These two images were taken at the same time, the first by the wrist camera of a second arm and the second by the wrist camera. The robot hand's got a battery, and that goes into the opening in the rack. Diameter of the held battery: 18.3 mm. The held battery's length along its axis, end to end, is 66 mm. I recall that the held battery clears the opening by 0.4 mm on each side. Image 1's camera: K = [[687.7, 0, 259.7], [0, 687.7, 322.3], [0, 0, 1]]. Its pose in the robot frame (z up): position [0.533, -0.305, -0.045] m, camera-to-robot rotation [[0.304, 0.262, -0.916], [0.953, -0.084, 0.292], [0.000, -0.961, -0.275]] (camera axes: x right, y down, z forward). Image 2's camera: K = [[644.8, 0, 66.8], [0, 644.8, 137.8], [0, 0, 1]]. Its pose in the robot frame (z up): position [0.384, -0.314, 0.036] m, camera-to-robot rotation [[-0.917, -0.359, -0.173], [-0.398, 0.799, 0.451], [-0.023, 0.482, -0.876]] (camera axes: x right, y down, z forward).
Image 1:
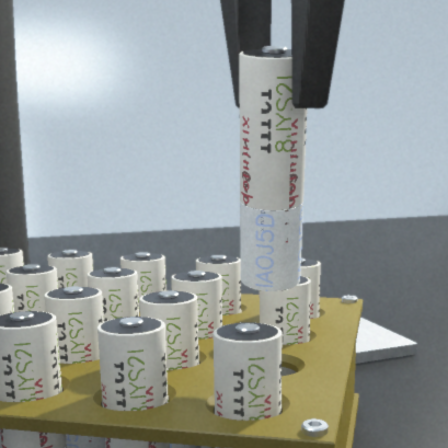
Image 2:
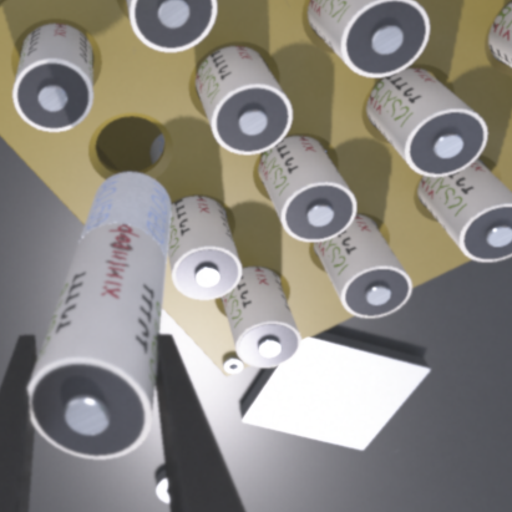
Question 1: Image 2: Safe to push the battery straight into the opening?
Not yet. Swing the battery's rear end 8° to the right and 9° further from the camera, pivoting on its tip. Shift the battery 1.3 mm to the right and 0.9 mm further from the camera. Then push it straight in.
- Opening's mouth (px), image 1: [268, 364]
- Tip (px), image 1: [270, 279]
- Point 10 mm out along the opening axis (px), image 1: [268, 334]
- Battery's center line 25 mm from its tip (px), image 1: [271, 200]
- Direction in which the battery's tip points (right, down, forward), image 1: [-0.01, 0.88, 0.48]
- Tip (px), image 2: [132, 207]
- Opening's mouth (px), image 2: [130, 150]
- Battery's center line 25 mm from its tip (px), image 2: [119, 263]
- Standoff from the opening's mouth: 27.9 mm
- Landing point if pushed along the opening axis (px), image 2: [125, 148]
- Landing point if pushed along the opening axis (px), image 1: [269, 365]
